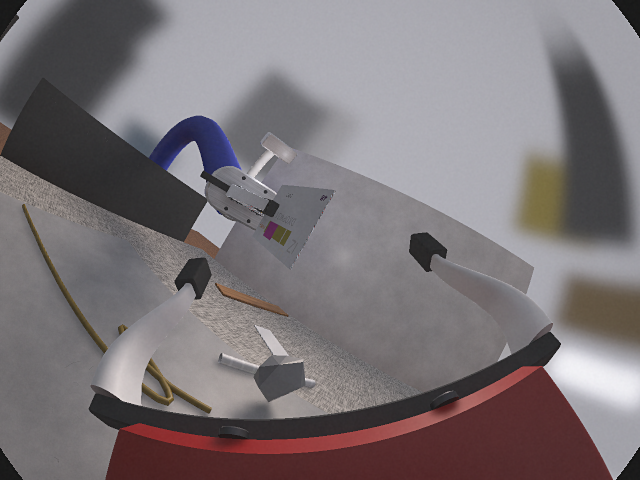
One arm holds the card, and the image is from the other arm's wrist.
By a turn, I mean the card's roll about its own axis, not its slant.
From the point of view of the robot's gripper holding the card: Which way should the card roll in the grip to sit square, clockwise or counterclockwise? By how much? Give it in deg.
0°
